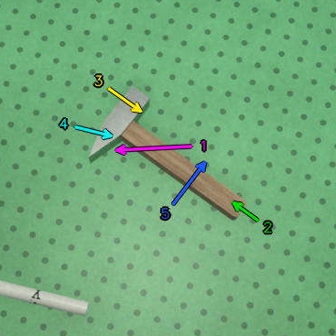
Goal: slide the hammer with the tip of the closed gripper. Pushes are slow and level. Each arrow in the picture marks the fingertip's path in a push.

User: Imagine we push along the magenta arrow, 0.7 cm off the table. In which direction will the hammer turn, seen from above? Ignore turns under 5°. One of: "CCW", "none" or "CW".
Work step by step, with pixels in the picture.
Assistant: The push goes from (190, 146) to (117, 150).
In the picture, it goes mostly left.
The center of mass is at (126, 126).
The push's line passes below the center of mass.
Pushing left, below the center of mass, turns it clockwise.
Answer: CW
